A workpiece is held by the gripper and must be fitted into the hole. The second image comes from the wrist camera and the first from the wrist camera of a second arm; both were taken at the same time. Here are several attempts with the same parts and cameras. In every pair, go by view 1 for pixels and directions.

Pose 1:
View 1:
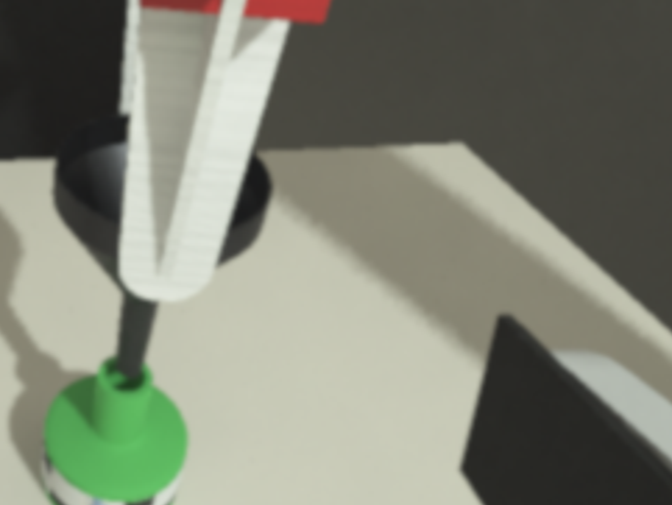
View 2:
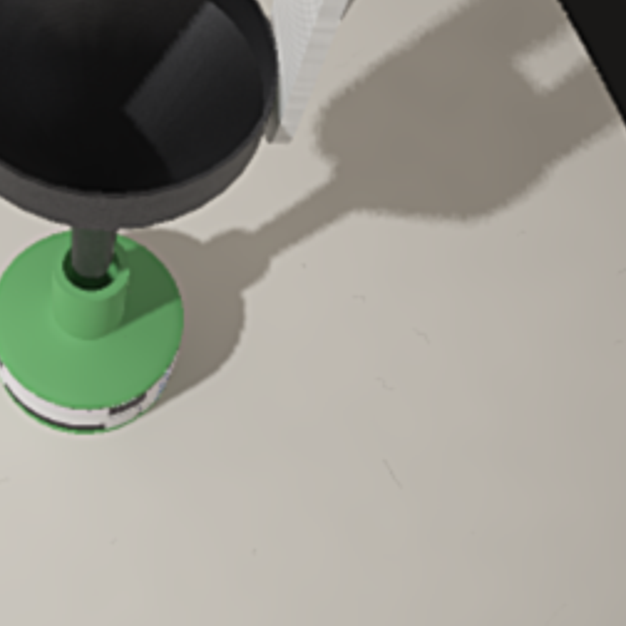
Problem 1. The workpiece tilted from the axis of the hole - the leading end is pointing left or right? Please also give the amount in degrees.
0°
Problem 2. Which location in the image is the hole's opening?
x=125, y=375
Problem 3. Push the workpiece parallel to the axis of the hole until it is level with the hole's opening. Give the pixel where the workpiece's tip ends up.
x=127, y=375

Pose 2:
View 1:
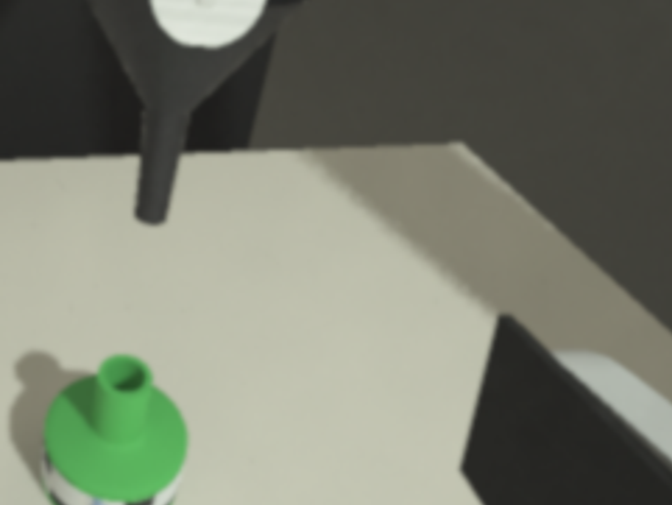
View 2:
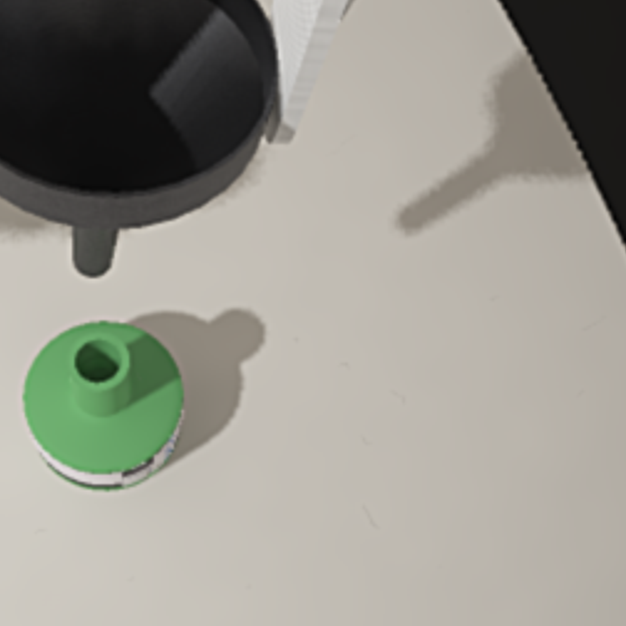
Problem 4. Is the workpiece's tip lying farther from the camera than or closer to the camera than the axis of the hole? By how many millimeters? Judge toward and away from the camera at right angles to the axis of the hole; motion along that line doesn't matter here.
2 mm farther
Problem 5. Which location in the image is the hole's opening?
x=125, y=375
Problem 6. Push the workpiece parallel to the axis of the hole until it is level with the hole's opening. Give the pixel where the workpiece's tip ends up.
x=125, y=370

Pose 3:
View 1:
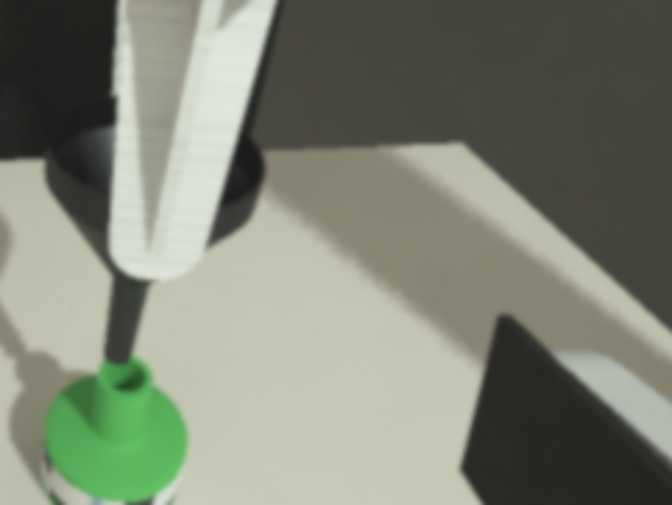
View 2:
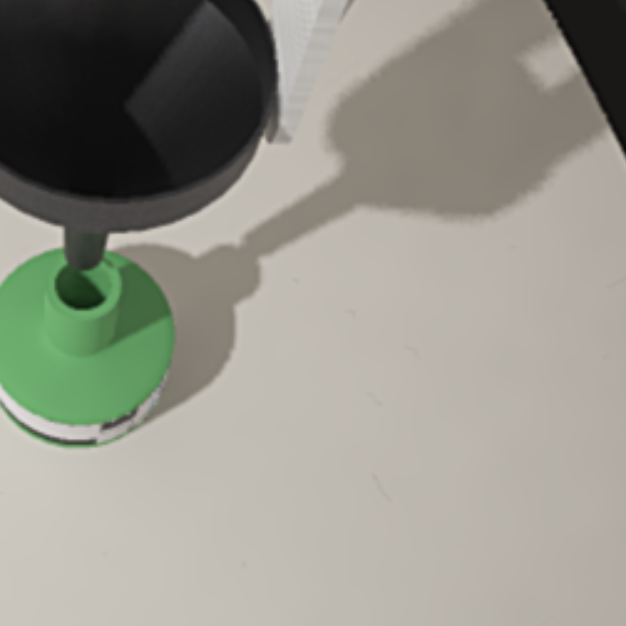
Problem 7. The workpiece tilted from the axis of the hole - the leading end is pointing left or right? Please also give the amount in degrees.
1° left
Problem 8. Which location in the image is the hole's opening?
x=125, y=375
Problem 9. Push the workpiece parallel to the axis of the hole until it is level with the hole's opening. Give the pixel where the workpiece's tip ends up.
x=114, y=375

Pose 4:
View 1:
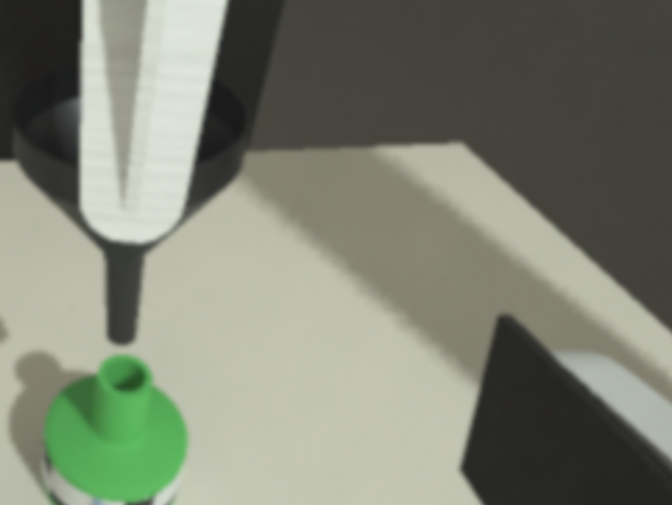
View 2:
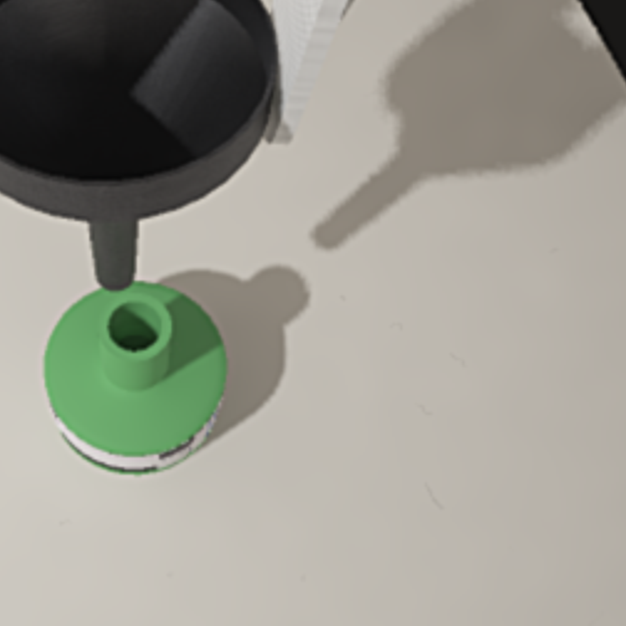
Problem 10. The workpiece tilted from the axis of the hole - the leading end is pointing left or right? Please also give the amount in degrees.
5° right
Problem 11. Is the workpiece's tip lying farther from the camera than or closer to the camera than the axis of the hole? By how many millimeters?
5 mm closer
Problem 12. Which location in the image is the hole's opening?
x=125, y=375
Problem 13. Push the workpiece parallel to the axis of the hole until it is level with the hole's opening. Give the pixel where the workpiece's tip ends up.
x=113, y=385

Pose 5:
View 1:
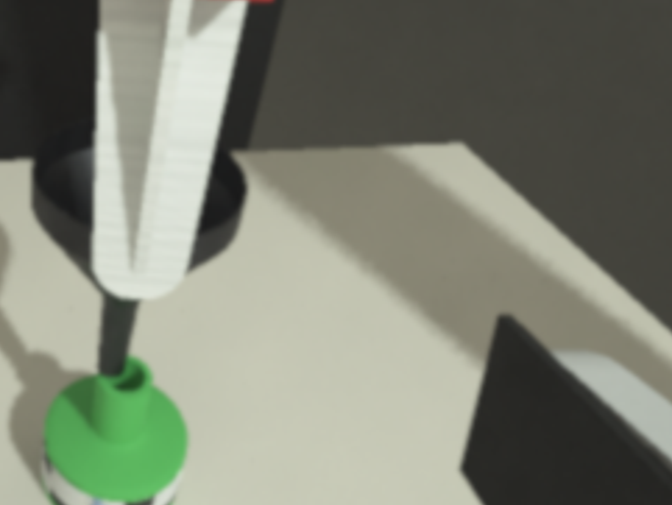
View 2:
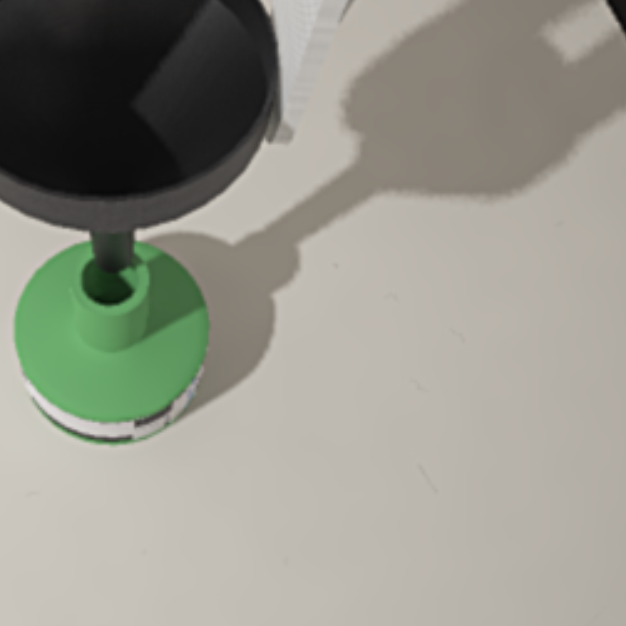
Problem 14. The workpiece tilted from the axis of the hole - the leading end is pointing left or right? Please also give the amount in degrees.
0°
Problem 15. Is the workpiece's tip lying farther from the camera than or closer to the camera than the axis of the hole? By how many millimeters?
0 mm
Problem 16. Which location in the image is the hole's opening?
x=125, y=375
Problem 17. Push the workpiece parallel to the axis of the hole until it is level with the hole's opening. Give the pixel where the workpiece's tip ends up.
x=110, y=372
